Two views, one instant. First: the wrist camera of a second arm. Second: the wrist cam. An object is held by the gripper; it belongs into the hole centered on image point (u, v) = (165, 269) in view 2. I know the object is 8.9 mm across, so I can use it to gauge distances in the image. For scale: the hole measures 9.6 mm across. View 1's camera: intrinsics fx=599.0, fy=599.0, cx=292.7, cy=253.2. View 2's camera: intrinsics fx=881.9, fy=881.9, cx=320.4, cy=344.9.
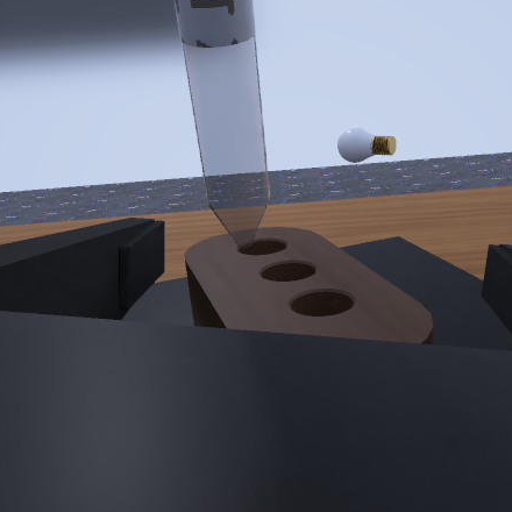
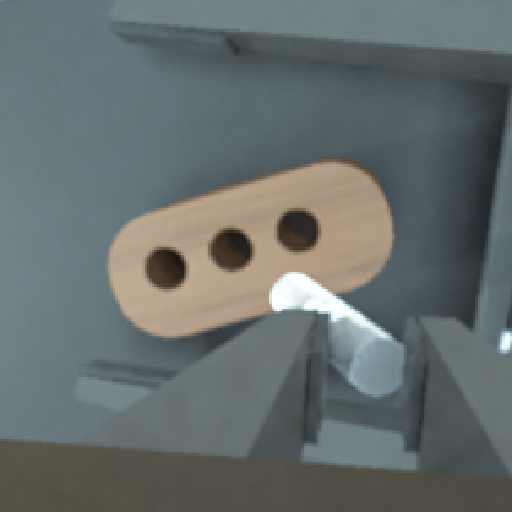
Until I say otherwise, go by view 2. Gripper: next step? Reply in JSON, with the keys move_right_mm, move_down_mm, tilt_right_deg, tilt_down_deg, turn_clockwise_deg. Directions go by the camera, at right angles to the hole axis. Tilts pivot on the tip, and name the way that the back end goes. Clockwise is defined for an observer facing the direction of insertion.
{"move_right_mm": -27.5, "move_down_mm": -2.3, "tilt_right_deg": -18, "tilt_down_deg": 0, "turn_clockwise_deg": 0}

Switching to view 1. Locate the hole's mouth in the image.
(262, 246)

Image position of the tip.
(244, 243)

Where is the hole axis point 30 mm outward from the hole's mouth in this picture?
(247, 91)

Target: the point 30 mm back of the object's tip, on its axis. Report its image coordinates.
(219, 43)

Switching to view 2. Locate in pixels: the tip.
(285, 288)

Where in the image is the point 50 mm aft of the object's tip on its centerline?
(355, 347)

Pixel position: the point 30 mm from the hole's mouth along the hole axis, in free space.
(130, 295)

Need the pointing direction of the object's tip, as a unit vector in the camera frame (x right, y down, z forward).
[-0.26, -0.24, 0.93]

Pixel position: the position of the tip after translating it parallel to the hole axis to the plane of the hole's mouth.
(289, 280)

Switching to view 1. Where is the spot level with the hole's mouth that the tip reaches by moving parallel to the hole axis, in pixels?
(250, 303)
